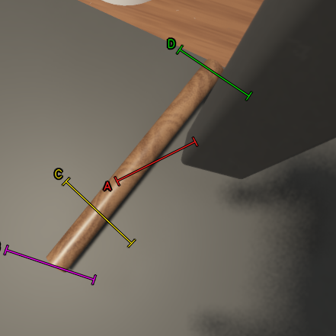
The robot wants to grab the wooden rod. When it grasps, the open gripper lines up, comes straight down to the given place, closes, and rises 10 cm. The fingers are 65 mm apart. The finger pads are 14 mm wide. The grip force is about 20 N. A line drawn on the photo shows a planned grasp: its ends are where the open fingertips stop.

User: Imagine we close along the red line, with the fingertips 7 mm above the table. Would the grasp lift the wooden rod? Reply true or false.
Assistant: false
